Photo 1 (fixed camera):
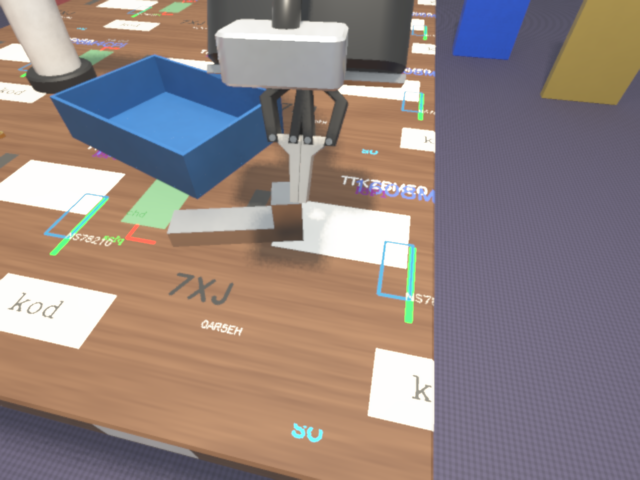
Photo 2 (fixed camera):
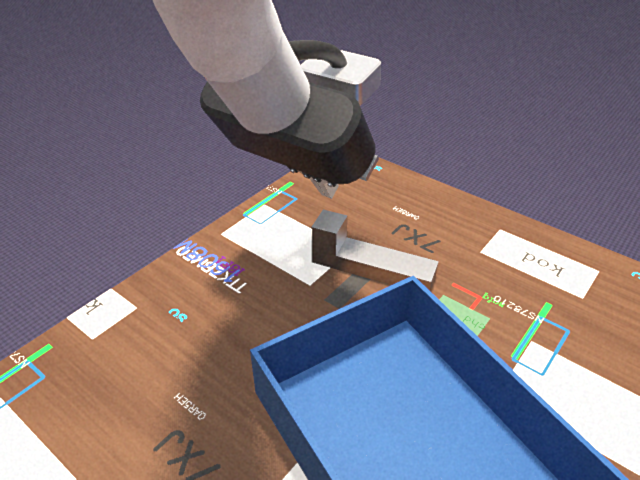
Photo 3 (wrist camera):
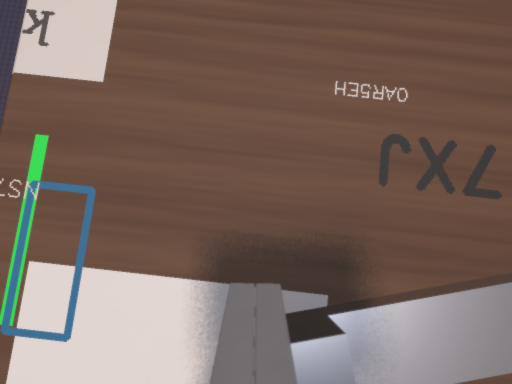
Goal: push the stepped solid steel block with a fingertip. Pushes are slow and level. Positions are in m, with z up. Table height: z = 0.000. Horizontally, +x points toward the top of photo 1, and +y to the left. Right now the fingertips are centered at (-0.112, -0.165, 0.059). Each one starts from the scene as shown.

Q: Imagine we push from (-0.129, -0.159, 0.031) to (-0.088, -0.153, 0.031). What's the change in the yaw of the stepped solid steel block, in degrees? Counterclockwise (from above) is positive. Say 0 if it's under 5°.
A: 26

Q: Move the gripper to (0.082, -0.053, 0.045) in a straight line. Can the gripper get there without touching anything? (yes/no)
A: no

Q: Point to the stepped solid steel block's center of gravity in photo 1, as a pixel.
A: (250, 220)

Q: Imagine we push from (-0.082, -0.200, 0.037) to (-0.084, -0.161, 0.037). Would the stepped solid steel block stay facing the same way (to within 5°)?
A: Yes.

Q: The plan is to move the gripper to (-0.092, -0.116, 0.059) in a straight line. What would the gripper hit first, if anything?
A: Nothing

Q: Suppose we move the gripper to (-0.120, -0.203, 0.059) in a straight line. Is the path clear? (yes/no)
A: yes

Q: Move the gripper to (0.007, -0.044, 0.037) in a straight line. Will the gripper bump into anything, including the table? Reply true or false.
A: true

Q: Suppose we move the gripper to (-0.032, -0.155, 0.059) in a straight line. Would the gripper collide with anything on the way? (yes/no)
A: no
